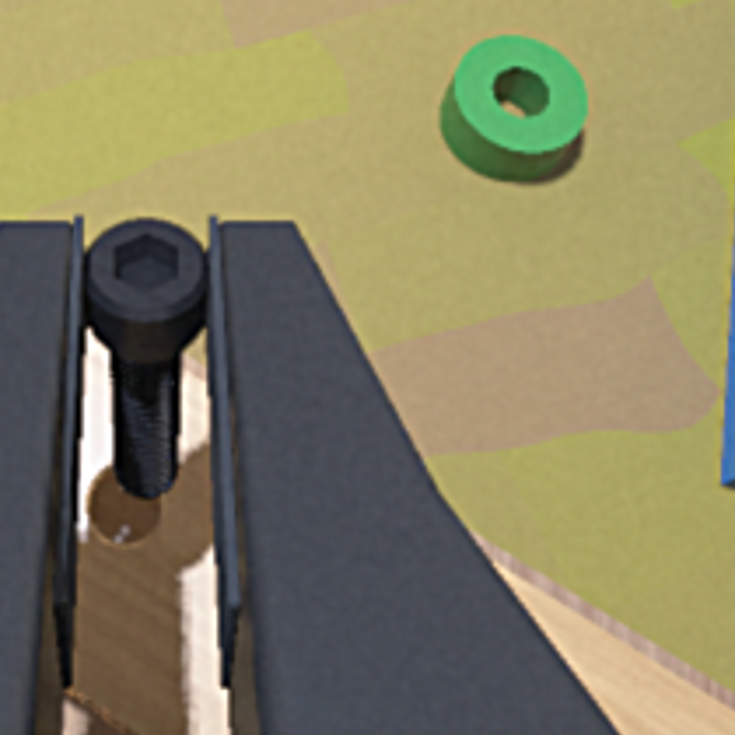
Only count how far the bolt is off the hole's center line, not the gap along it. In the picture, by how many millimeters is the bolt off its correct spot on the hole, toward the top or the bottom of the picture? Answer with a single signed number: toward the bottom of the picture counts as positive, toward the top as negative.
+0.9 mm
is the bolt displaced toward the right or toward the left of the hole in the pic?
toward the right
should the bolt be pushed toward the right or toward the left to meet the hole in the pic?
toward the left
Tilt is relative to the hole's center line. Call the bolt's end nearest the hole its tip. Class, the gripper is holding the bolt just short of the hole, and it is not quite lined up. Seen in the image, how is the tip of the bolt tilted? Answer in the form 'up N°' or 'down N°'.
down 16.7°
